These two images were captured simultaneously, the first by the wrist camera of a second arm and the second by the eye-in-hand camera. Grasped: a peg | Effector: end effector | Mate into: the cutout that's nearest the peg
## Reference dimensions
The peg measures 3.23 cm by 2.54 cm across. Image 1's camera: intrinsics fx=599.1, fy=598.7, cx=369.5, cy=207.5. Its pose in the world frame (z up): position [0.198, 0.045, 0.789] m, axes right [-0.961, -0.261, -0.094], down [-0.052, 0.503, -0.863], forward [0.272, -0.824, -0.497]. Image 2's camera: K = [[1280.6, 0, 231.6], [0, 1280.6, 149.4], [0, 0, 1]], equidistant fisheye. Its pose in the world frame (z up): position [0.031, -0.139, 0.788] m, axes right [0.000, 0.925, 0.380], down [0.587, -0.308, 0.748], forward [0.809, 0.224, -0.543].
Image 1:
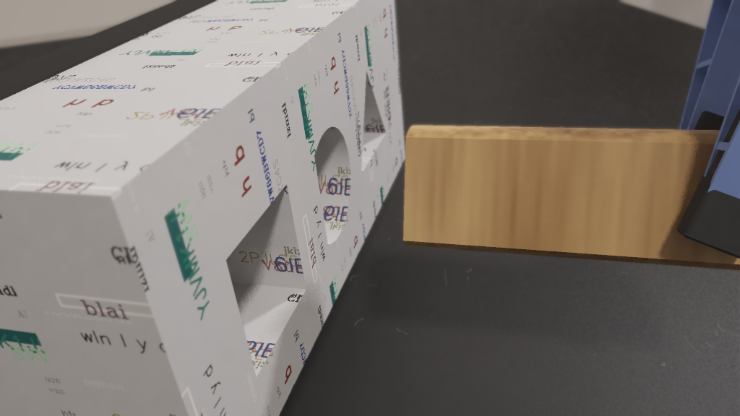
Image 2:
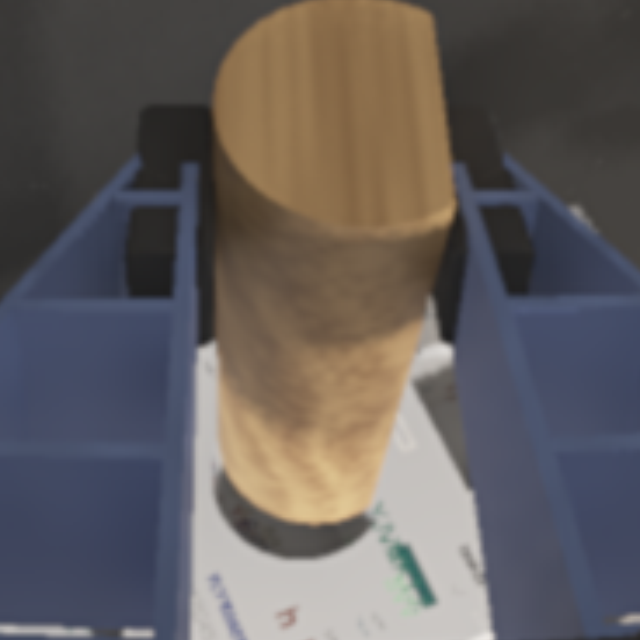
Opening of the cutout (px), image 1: [332, 185]
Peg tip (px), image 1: [412, 185]
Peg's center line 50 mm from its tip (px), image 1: [611, 194]
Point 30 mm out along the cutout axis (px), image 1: [438, 190]
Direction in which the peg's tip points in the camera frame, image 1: [-0.96, -0.05, 0.28]
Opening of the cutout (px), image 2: [299, 477]
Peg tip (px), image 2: [313, 433]
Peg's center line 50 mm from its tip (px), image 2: [334, 287]
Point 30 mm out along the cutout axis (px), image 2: [308, 411]
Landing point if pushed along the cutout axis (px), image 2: [306, 482]
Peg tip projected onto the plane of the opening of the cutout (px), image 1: [331, 182]
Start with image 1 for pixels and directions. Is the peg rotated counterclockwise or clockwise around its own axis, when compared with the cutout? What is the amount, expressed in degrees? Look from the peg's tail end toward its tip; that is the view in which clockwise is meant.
Clockwise, 22.4°
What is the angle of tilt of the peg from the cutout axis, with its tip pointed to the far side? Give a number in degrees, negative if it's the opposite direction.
+0.2
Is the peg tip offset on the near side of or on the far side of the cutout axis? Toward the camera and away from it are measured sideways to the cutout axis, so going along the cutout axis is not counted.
Near side
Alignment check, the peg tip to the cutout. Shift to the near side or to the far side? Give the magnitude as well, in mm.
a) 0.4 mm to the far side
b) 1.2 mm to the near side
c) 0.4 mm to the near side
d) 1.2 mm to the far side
d
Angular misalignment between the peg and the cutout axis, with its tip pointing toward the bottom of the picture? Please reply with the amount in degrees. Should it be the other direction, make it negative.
-0.1
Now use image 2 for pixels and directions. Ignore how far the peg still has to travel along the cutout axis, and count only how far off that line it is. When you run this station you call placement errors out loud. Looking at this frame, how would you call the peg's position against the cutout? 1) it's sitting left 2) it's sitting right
2
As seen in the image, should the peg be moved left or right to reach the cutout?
Left
